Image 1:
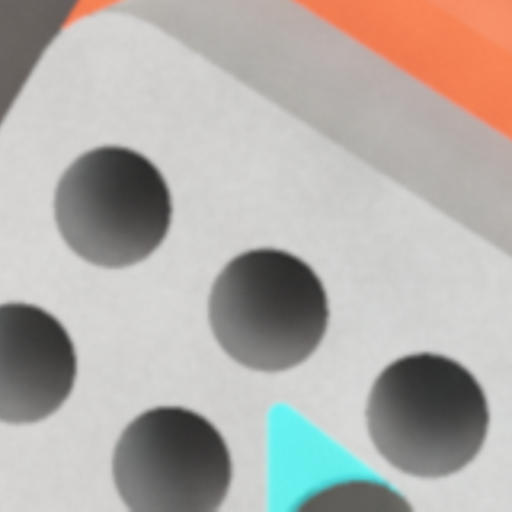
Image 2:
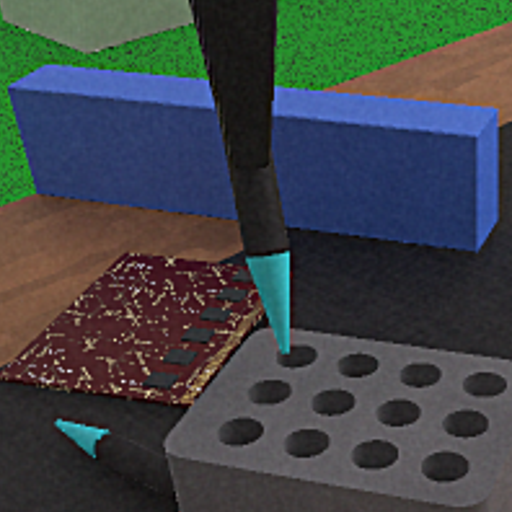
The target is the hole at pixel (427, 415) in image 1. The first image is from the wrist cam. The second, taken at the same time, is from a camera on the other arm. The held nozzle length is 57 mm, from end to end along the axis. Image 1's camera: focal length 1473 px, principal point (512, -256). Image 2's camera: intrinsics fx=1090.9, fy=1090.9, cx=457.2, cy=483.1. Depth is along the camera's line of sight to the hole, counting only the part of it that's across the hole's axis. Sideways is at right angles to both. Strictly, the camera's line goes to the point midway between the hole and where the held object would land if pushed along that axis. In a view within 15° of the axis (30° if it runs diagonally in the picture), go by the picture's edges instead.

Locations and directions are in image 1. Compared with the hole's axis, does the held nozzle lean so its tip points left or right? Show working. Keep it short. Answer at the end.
Tip at (279, 415)
10 mm back along its center line: (306, 473)
If it were straight, that would be at (243, 479)
The difference has a component of 54.9 px right
At about 14.62 px/mm, that's 54.9 / 14.62 = 3.8 mm
Its rear end leans asin(3.8 / 10) = 22° that way, so its tip points left
So: Left
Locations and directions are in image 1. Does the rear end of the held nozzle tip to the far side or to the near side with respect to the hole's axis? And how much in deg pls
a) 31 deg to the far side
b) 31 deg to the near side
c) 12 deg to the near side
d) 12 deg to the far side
c
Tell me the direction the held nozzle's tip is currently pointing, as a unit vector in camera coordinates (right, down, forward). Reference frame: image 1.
[-0.33, 0.03, 0.94]
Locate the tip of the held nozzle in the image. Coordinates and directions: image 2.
(285, 352)
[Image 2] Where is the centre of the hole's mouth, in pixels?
(296, 356)
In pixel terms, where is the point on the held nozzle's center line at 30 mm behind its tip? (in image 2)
(260, 214)
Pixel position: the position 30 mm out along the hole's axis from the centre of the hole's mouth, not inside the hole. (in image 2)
(280, 238)
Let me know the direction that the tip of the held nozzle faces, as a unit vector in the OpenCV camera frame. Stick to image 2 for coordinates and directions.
[0.14, 0.95, 0.27]
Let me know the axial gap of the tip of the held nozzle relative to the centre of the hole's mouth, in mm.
7.6 mm
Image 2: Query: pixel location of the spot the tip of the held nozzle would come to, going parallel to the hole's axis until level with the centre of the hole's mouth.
(289, 381)
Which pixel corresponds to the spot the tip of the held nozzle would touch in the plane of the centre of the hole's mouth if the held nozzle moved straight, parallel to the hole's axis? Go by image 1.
(303, 373)
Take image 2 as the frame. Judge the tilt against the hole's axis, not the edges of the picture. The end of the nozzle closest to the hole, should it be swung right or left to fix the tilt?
It should be swung left.
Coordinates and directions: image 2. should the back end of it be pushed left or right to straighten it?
right
